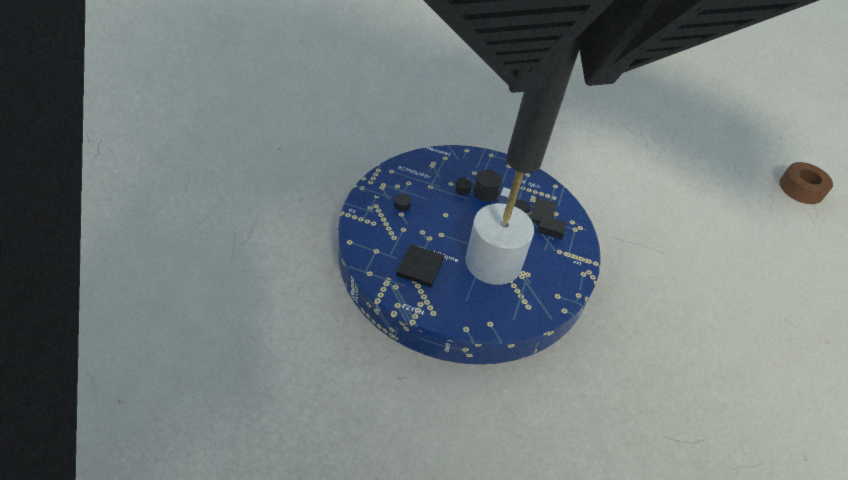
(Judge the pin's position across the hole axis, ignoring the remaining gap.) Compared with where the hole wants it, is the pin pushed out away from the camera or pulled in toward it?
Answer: Pulled in
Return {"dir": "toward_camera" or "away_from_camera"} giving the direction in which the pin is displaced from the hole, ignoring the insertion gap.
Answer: {"dir": "toward_camera"}
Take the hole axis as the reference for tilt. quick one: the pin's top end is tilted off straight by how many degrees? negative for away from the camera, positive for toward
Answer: +2°
